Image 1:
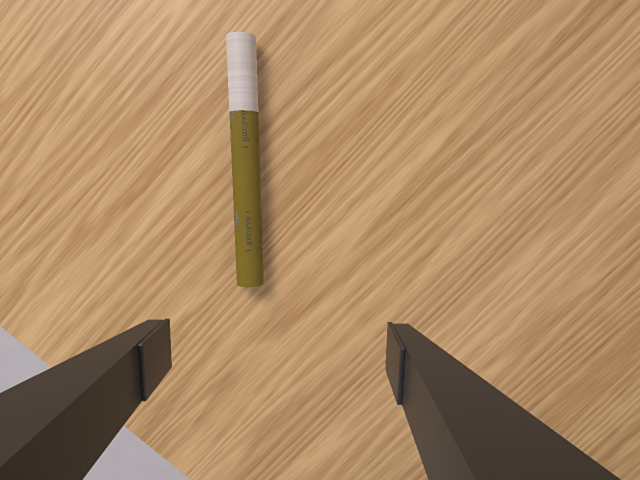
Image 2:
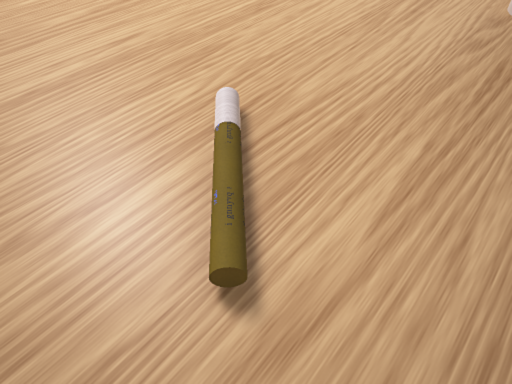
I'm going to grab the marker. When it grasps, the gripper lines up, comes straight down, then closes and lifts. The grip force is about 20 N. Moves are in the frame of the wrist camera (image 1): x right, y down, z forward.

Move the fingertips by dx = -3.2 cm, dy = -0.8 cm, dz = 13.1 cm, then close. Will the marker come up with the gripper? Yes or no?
Yes

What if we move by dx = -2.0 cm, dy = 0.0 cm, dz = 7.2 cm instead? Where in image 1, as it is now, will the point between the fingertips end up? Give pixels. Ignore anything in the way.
(250, 303)

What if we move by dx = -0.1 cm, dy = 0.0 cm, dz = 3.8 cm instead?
(286, 317)

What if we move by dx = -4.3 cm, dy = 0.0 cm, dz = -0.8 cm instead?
(109, 352)

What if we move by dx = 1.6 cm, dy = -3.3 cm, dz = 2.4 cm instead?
(334, 227)
